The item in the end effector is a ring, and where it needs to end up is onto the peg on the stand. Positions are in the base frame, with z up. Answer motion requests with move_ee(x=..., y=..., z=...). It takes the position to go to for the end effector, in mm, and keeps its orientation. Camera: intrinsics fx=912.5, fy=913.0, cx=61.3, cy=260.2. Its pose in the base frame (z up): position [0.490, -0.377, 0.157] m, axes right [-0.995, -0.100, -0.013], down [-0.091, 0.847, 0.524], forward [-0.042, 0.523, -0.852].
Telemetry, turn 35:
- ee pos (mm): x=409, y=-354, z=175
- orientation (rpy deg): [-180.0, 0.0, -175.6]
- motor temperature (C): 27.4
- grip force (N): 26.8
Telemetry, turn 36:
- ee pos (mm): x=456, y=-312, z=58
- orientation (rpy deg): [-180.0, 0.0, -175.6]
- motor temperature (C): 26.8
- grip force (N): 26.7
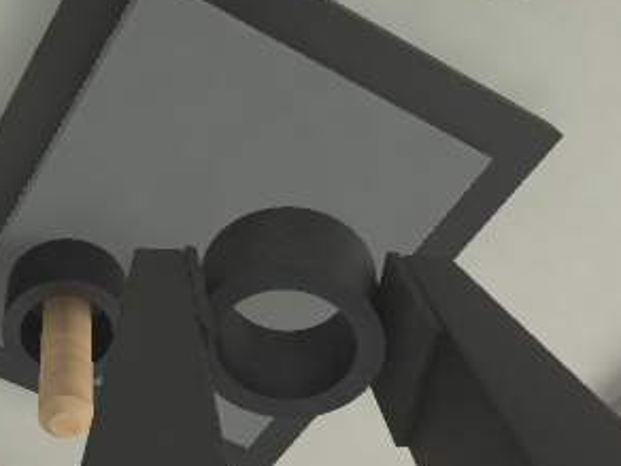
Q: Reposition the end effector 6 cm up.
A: move_ee(x=456, y=-312, z=118)
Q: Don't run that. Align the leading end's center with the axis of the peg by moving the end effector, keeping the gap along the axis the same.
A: move_ee(x=483, y=-278, z=58)
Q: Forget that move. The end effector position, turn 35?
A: x=409, y=-354, z=175
